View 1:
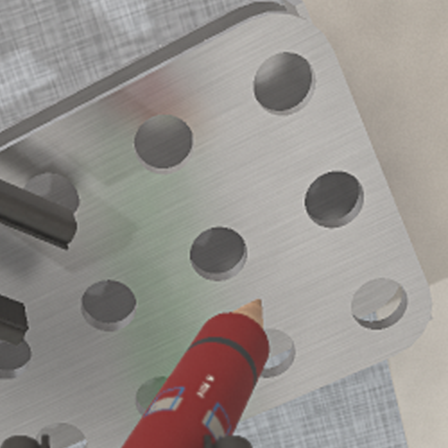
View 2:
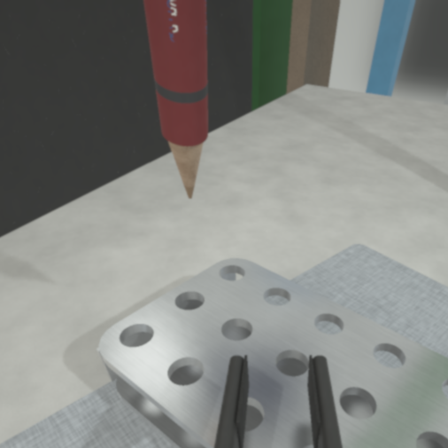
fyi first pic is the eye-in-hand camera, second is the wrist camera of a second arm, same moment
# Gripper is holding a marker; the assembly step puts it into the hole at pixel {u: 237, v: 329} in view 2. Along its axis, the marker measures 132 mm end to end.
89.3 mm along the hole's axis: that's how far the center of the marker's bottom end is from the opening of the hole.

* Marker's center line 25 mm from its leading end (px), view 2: [186, 145]
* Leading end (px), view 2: [190, 197]
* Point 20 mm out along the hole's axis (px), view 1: [223, 275]
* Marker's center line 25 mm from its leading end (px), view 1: [238, 337]
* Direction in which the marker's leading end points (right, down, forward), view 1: [0.31, -0.37, 0.88]
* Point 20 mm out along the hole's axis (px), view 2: [236, 305]
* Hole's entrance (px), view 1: [218, 254]
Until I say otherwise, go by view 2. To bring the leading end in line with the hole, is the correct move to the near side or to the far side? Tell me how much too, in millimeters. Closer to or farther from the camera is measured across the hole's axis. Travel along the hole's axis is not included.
4.2 mm to the far side
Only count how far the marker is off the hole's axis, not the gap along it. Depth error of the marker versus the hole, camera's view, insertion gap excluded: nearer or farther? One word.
nearer
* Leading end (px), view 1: [258, 301]
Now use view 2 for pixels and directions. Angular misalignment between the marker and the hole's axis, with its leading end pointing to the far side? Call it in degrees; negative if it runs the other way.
+18
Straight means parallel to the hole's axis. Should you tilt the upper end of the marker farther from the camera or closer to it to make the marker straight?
farther
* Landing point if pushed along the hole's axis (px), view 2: [206, 336]
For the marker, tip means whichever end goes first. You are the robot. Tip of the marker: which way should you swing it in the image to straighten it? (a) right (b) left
a
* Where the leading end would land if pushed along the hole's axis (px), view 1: [225, 199]
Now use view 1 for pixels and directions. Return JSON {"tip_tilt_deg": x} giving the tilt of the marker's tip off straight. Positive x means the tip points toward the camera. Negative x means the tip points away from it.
{"tip_tilt_deg": -8}
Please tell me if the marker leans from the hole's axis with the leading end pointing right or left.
Right
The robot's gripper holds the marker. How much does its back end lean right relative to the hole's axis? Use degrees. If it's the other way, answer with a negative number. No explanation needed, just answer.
-16
